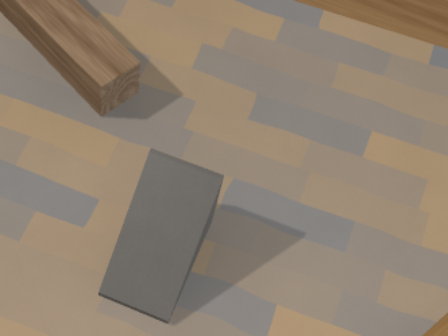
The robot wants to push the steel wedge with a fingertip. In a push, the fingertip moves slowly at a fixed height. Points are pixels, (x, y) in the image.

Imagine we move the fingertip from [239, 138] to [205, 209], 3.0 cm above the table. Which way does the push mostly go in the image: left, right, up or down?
down

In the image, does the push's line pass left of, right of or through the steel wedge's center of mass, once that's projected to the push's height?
Right of it

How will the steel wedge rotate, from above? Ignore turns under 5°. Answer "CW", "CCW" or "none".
CW
